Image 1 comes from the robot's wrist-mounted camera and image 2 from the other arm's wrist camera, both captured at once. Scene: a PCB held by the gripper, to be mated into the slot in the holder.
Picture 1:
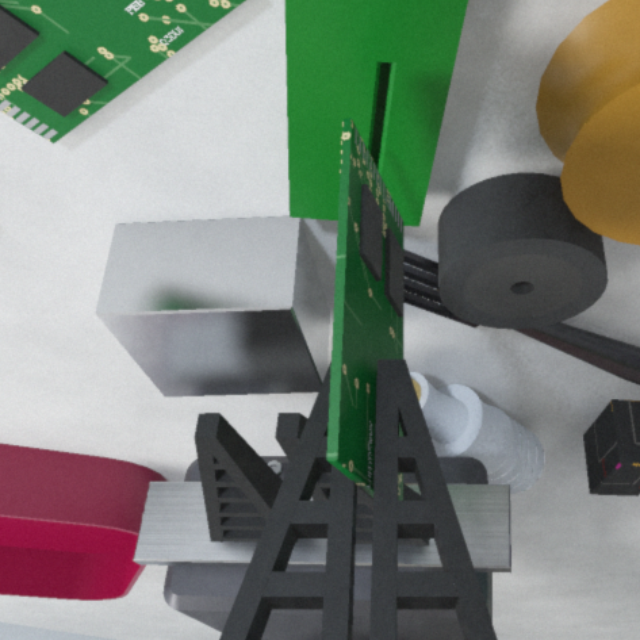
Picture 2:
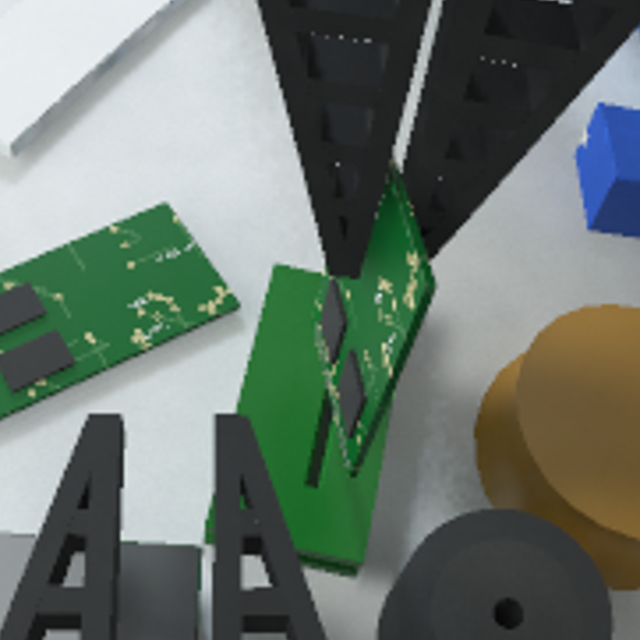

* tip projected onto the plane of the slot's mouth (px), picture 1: [377, 139]
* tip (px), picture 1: [376, 174]
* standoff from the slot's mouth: 8.9 mm
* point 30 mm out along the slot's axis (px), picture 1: [375, 259]
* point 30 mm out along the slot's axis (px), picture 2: [354, 322]
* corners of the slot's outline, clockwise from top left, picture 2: [338, 338], [348, 340], [318, 486], [308, 484]
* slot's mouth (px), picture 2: [329, 409]
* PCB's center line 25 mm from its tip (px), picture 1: [373, 288]
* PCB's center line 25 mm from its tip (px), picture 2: [355, 326]
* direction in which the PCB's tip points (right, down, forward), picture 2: [-0.04, 0.47, 0.88]
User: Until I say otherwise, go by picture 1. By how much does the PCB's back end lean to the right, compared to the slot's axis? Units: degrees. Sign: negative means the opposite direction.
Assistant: 0
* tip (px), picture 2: [333, 396]
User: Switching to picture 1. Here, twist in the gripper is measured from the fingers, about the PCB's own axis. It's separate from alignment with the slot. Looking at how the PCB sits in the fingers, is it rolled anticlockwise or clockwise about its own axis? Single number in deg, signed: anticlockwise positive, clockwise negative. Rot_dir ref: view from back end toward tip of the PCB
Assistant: 16
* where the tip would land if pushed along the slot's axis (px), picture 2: [326, 419]
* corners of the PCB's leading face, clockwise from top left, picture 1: [342, 118], [351, 116], [403, 221], [396, 222]
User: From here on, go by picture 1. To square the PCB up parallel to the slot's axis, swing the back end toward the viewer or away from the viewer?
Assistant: toward
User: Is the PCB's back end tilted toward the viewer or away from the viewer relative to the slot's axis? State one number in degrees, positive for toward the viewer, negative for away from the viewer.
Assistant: -3
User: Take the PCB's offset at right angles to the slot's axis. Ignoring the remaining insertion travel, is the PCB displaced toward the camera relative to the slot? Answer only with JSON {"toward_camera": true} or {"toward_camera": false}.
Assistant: {"toward_camera": false}
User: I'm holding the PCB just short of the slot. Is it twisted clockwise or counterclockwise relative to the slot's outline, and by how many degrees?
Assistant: Counterclockwise, 23 degrees.
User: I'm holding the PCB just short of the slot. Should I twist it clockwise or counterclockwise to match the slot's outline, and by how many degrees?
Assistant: Clockwise, 23 degrees.
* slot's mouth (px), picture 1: [378, 131]
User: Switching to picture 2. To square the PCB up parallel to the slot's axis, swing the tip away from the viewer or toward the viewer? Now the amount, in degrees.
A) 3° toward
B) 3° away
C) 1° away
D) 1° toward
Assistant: A
